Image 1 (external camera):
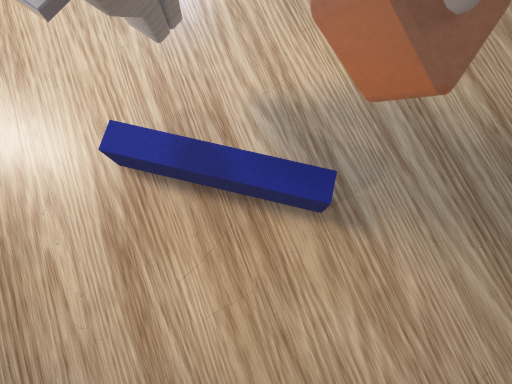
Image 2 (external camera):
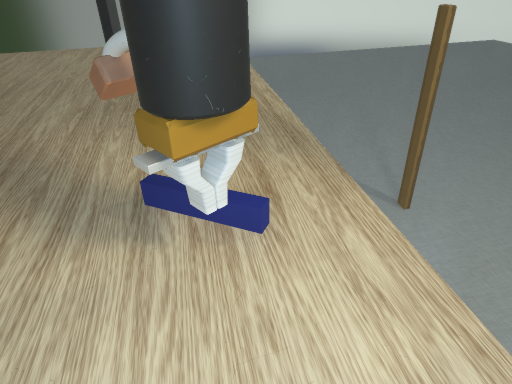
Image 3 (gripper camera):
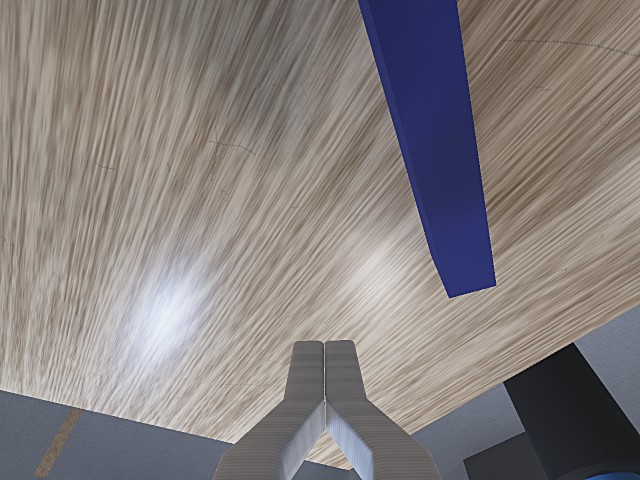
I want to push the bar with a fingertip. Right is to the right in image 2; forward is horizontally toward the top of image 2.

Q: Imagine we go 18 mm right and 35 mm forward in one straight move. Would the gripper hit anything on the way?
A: No.
